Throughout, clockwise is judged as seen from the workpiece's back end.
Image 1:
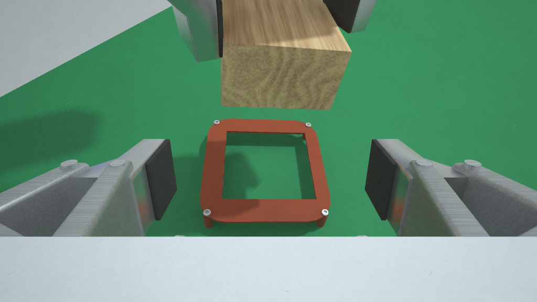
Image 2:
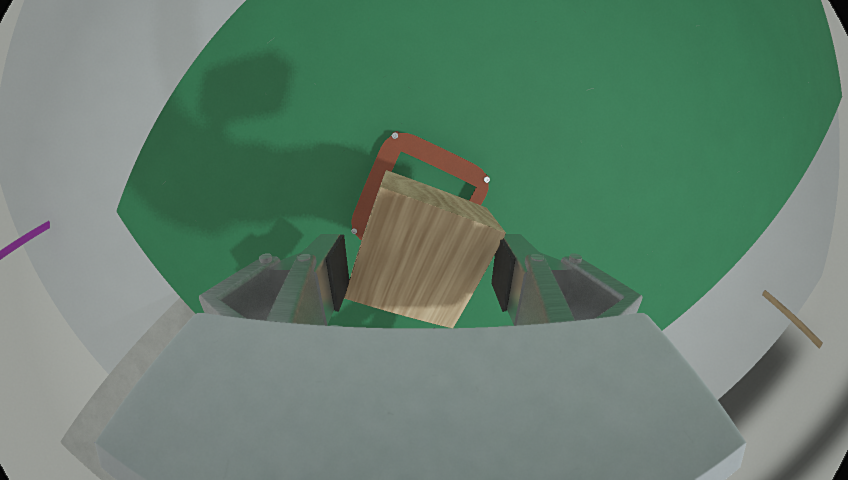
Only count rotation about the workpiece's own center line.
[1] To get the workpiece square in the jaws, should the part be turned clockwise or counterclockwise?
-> counterclockwise

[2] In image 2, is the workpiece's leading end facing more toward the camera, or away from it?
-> away

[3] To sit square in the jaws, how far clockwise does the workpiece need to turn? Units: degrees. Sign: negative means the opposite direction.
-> -21
